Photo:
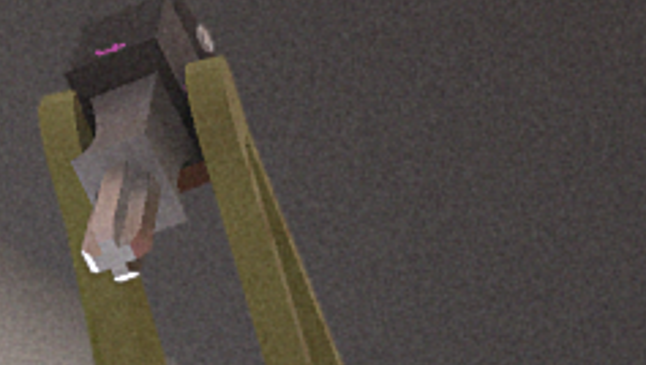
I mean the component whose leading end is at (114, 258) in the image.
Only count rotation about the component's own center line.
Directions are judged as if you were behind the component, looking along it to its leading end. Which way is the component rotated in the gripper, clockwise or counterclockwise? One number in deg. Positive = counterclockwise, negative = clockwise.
-9
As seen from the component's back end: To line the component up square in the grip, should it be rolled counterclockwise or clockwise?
counterclockwise
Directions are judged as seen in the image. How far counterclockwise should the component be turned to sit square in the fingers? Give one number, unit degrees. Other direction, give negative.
-9
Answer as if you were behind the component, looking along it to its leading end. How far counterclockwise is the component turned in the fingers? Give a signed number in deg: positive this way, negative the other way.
-9
